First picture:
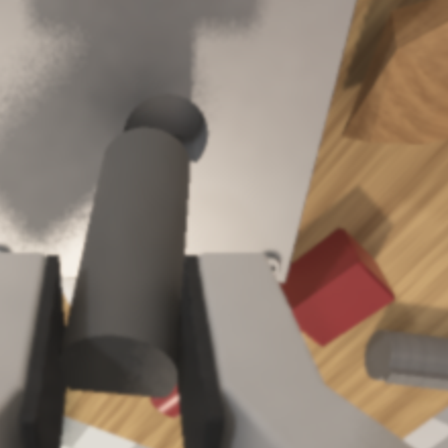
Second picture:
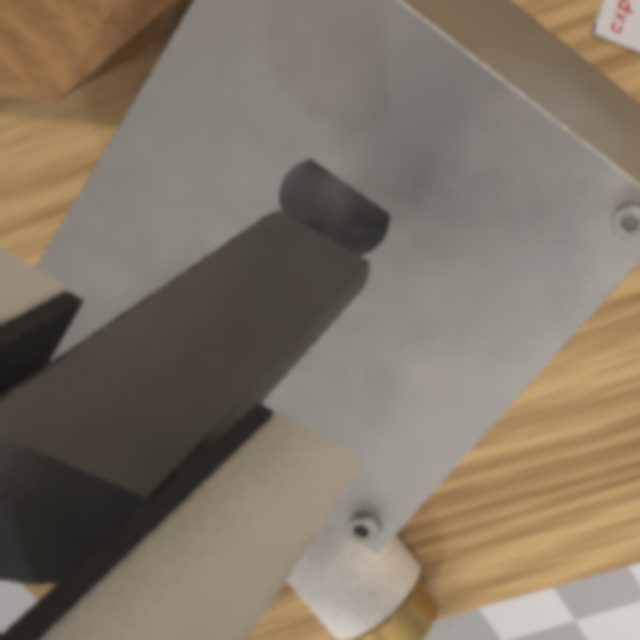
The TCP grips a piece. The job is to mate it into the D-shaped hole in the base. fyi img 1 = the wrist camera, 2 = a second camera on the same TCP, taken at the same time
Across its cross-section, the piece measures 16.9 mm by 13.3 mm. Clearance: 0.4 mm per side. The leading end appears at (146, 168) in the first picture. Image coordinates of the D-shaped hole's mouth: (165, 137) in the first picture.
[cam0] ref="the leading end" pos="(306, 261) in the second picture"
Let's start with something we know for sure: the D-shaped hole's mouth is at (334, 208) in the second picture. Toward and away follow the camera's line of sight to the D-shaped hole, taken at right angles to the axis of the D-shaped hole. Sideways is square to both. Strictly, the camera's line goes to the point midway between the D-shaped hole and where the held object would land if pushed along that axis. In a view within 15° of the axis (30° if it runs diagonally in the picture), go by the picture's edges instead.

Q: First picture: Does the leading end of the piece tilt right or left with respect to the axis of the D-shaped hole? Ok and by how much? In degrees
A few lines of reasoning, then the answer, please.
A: Leading end at (146, 168)
30 mm back along its center line: (130, 277)
If it were straight, that would be at (152, 254)
The difference has a component of 24.4 px left
At about 6.37 px/mm, that's 24.4 / 6.37 = 3.8 mm
Its tail end leans asin(3.8 / 30) = 7° that way, so its leading end points right
Final answer: right, 7 degrees
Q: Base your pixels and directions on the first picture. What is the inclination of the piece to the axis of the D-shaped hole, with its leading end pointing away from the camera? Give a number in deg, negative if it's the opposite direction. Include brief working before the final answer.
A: Leading end at (146, 168)
30 mm back along its center line: (130, 277)
If it were straight, that would be at (152, 254)
The difference has a component of 22.2 px away from the camera
At about 5.31 px/mm, that's 22.2 / 5.31 = 4.2 mm
Its tail end leans asin(4.2 / 30) = 8° that way, so its leading end points toward the camera
Final answer: -8
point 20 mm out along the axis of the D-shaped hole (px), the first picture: (171, 182)
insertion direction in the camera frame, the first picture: [0.00, -0.67, 0.75]
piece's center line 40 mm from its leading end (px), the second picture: (111, 432)
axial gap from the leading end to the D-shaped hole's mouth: 13.4 mm
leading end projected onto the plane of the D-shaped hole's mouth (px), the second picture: (360, 223)
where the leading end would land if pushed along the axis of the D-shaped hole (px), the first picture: (144, 139)
